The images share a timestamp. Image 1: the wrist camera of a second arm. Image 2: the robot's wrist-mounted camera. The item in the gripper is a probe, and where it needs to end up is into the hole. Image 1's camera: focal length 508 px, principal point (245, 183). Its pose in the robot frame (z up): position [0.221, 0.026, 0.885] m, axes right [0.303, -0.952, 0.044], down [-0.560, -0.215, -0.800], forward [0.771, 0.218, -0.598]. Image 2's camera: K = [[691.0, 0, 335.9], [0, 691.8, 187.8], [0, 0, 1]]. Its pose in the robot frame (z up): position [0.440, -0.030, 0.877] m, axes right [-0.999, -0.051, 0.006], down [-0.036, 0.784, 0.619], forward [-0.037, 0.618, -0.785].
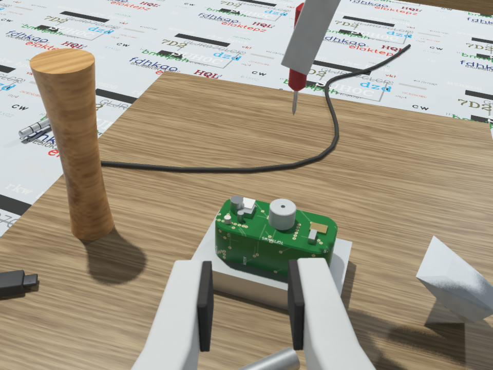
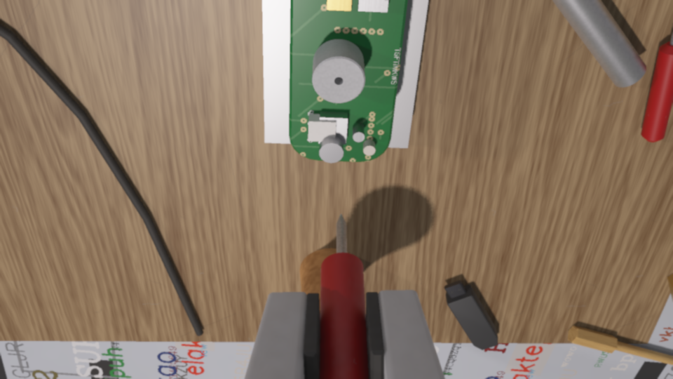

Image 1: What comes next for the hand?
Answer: It's lined up and straight, so guide it straight in.
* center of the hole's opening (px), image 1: (283, 206)
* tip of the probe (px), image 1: (293, 115)
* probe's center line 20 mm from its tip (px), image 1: (297, 76)
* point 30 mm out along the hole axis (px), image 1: (288, 160)
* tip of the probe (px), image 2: (341, 214)
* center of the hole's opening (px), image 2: (338, 81)
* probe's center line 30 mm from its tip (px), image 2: (343, 325)
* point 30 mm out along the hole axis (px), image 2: (339, 143)
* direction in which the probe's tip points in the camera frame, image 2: [-0.01, -0.62, 0.79]
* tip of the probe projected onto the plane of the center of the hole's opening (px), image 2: (338, 80)
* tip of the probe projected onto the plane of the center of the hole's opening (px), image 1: (283, 206)
